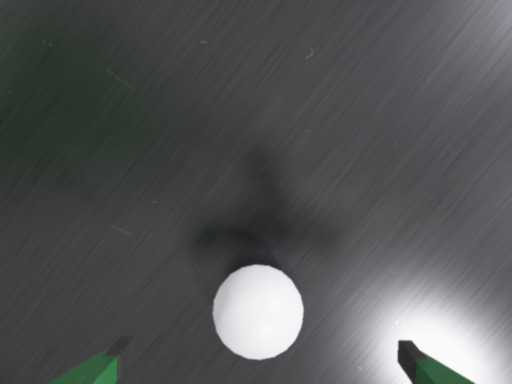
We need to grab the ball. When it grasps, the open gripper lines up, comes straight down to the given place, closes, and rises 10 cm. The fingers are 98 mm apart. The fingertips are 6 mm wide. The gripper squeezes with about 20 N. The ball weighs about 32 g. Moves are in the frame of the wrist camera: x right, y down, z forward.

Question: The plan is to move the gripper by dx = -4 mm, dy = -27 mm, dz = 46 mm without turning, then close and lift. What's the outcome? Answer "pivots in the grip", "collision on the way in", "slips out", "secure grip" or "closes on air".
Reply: closes on air

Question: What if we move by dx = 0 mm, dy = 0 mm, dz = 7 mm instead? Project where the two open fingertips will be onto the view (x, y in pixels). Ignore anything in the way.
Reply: (141, 339) and (389, 342)

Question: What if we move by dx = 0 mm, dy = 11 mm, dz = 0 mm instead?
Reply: (135, 375) and (397, 379)

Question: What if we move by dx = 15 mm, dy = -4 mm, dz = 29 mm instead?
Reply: (189, 312) and (406, 315)

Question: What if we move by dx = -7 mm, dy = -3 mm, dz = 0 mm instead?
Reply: (116, 340) and (377, 343)

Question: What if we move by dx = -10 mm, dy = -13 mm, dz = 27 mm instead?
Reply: (131, 294) and (350, 296)

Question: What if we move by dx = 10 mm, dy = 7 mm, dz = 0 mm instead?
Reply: (161, 366) and (423, 370)
